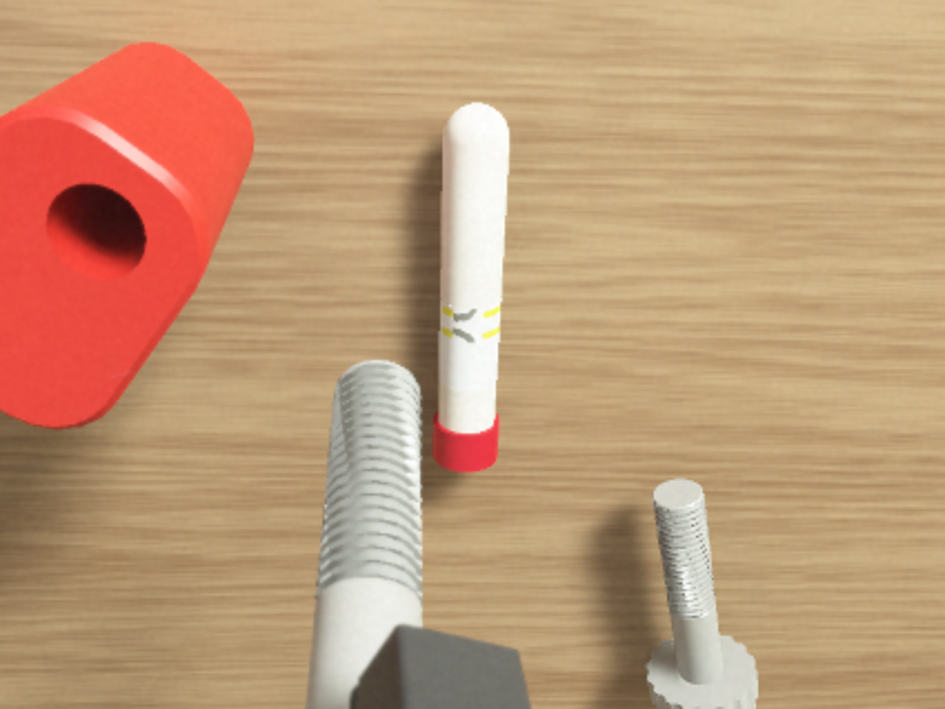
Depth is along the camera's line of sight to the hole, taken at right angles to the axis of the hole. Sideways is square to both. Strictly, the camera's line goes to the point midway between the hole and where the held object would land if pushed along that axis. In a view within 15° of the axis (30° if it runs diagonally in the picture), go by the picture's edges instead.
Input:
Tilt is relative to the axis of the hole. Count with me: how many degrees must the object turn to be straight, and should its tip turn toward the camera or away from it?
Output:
14 degrees, away from the camera.
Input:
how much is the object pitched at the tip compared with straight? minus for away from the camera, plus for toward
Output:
+14°
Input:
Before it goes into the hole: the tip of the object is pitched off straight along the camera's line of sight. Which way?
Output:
Toward the lens
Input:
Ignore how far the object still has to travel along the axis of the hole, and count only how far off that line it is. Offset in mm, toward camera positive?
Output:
-6.5 mm
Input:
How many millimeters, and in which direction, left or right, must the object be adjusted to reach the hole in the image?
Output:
40.5 mm, left
